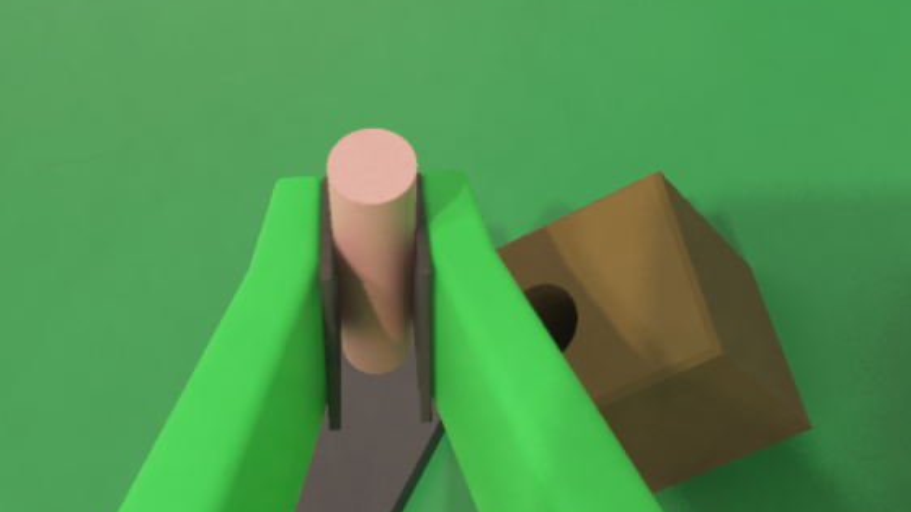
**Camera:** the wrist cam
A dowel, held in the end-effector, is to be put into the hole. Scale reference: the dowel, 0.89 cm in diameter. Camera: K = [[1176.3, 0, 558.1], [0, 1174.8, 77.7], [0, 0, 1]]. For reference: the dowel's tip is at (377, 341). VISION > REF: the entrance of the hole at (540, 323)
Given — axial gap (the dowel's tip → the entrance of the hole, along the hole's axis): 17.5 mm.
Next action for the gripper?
Tilt the dowel's tail end 21.9° down in the image and 25.8° farther from the camera, pivoting on its tip. Move the dowel 12.7 mm up in the image and 9.2 mm closer to the camera. Then push it straight in.
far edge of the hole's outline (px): (509, 307)
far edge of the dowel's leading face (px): (353, 320)
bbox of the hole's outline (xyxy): [503, 283, 577, 365]
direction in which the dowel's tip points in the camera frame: [-0.11, 0.59, 0.80]
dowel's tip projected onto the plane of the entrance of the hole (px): (447, 377)
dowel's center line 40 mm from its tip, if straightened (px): (160, 229)
